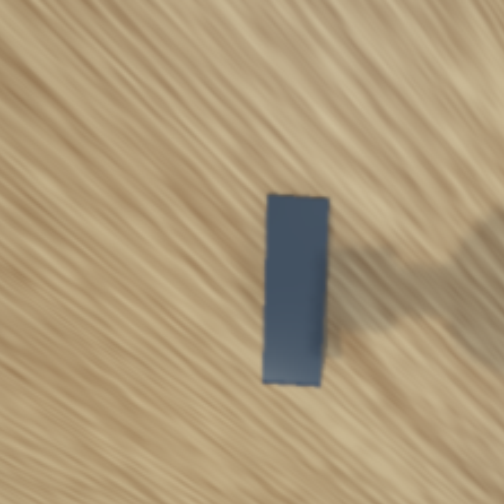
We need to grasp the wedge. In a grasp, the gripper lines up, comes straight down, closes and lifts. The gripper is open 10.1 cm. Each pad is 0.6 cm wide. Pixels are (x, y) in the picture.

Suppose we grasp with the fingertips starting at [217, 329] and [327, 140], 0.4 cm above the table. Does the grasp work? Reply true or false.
false
